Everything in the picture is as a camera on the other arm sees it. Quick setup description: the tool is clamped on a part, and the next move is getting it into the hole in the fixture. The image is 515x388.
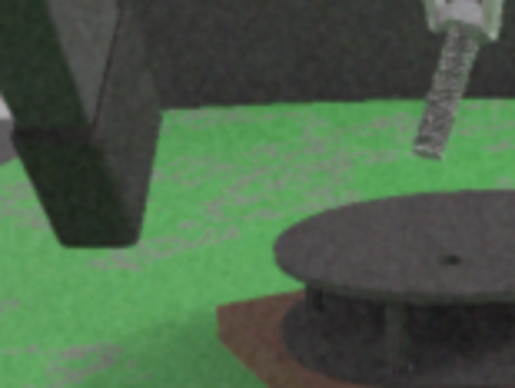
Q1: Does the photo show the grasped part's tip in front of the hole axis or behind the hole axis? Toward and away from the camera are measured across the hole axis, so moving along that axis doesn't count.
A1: In front

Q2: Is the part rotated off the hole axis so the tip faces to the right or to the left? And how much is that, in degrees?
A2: Left, 19 degrees

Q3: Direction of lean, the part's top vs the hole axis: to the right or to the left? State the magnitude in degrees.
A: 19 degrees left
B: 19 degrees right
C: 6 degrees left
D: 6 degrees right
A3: B

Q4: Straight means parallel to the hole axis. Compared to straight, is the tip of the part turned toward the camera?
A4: Yes

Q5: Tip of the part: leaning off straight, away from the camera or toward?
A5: Toward

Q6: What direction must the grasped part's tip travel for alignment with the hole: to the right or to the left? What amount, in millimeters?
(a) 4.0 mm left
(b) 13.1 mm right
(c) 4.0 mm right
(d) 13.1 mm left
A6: c

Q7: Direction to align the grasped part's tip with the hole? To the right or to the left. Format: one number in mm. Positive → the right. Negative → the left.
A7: 4.0

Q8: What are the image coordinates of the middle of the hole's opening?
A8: (447, 260)

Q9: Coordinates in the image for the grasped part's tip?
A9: (426, 154)

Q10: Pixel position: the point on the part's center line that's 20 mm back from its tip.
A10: (451, 77)

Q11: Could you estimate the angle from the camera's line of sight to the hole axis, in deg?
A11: 74 degrees

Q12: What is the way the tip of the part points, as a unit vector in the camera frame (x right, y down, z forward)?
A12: [-0.28, 0.95, -0.10]

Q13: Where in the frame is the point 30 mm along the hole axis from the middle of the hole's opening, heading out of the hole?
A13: (443, 139)

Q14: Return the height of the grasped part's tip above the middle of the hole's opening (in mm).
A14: 28.7 mm

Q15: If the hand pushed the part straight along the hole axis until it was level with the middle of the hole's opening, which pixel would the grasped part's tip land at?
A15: (431, 273)
